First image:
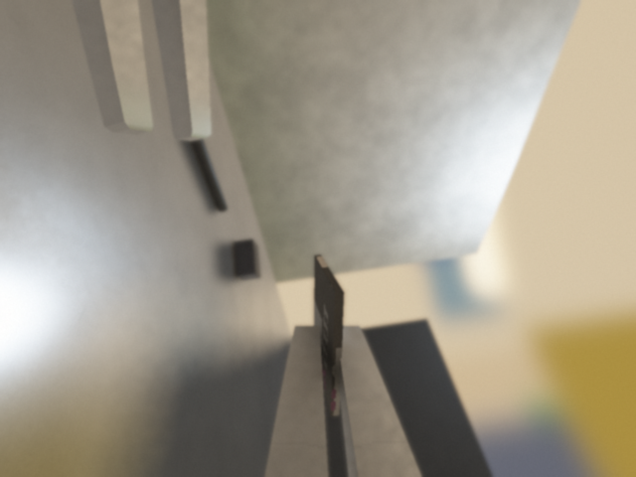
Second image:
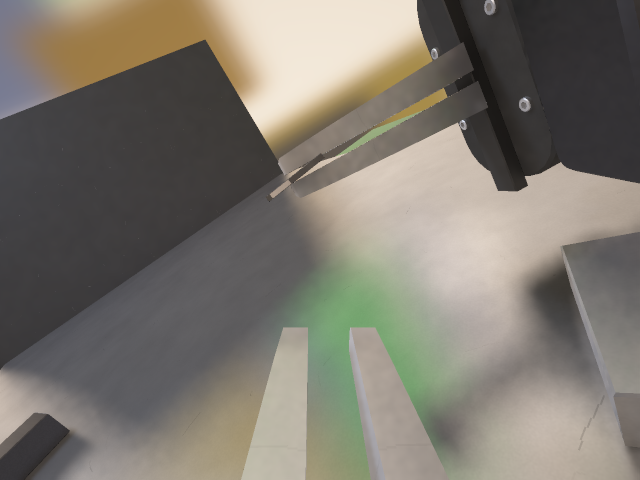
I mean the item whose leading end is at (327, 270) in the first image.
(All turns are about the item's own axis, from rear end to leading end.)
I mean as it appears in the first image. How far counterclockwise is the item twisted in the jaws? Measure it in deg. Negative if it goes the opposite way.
9
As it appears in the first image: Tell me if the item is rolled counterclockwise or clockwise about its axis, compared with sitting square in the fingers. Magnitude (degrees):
9° counterclockwise
